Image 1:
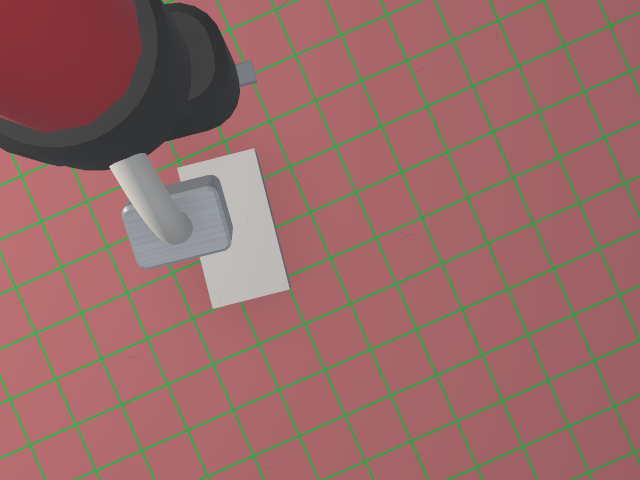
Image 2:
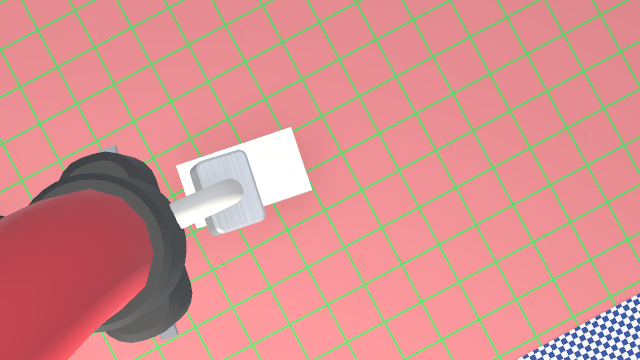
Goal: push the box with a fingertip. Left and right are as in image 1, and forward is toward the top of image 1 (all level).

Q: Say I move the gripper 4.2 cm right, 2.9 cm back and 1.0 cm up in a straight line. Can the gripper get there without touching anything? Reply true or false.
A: false
